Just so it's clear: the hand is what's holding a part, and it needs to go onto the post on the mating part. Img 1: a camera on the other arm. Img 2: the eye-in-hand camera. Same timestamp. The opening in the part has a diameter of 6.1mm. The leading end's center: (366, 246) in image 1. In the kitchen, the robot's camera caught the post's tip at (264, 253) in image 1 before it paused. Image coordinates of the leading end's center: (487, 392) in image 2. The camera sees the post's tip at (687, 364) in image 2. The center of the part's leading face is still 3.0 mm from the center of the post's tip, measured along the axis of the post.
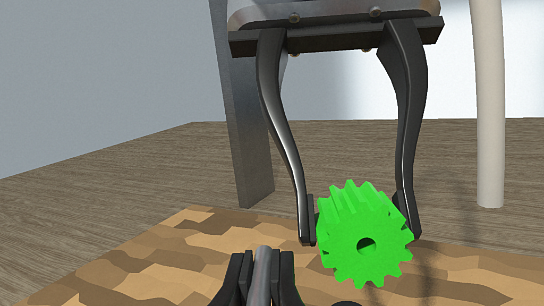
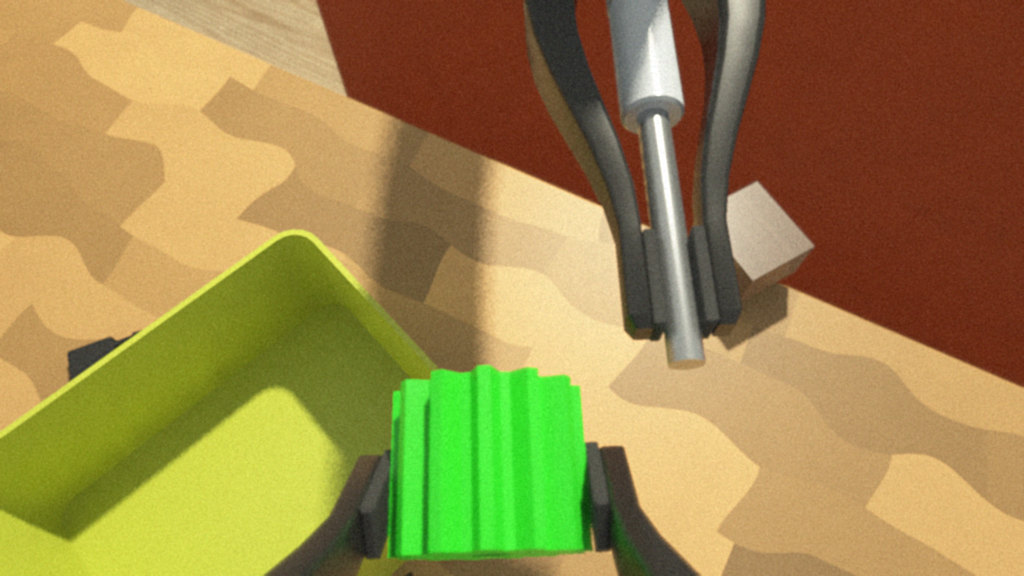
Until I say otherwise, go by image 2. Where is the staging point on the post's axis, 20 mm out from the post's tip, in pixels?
(705, 497)
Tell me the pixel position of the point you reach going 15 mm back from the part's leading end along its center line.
(489, 491)
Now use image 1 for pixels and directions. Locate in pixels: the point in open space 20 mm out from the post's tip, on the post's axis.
(267, 227)
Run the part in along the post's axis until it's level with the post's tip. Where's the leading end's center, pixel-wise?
(368, 251)
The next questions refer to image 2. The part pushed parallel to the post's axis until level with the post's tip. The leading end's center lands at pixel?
(487, 374)
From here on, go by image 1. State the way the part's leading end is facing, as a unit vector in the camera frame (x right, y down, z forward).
[-0.04, 0.21, -0.98]
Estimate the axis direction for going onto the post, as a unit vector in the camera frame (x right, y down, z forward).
[-0.04, 0.21, -0.98]
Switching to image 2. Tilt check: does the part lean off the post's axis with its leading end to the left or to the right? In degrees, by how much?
0 degrees
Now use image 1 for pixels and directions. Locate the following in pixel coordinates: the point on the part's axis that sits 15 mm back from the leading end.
(356, 226)
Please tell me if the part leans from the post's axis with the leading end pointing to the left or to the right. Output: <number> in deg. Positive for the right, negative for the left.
0
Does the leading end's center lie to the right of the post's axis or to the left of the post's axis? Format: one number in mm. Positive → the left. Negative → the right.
-31.1
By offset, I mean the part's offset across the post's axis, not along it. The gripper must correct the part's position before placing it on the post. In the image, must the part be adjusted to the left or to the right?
To the left
